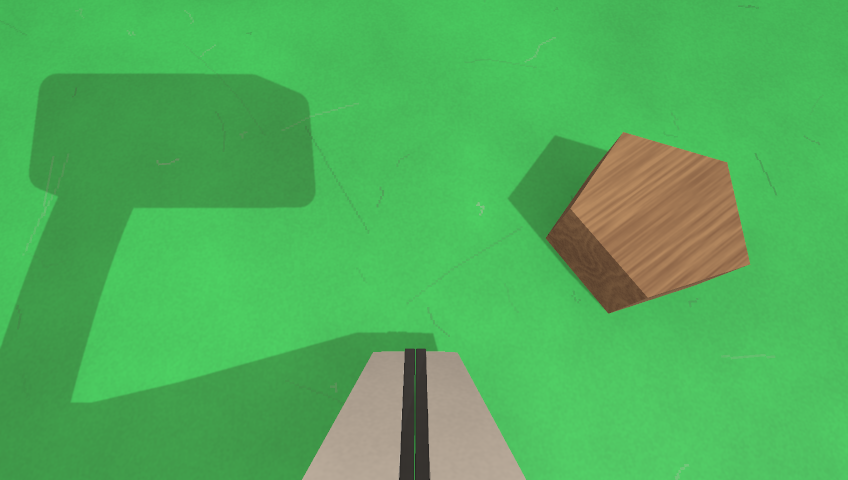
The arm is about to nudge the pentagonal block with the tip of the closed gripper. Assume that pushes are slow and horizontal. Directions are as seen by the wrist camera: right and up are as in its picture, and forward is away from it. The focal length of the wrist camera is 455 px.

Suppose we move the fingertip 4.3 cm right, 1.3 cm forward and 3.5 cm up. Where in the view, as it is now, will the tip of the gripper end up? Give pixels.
[603, 201]

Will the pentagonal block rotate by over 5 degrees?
Yes.

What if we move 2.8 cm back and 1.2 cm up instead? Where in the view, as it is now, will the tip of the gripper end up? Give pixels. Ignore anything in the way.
[411, 338]

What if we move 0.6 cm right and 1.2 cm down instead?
[445, 430]

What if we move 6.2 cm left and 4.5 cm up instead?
[107, 147]
